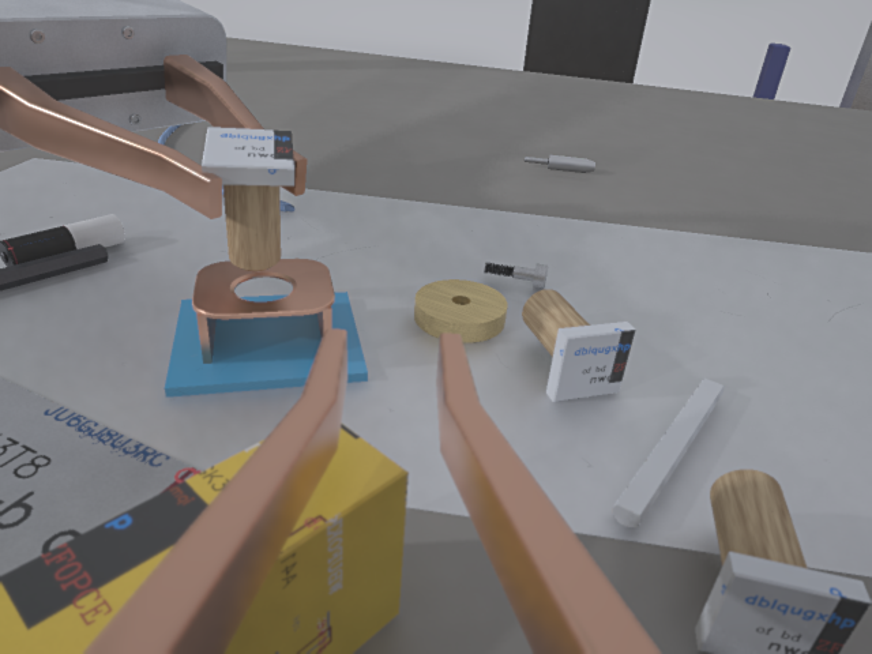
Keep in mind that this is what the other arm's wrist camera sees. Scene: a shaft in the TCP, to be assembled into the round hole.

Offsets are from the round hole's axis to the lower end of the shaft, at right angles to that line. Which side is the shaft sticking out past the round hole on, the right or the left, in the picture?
left
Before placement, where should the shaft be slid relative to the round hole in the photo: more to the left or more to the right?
It should be slid more to the right.
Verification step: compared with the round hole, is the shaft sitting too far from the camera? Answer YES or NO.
YES
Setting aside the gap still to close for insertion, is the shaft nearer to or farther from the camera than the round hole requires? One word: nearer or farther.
farther
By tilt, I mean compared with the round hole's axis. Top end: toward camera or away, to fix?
away
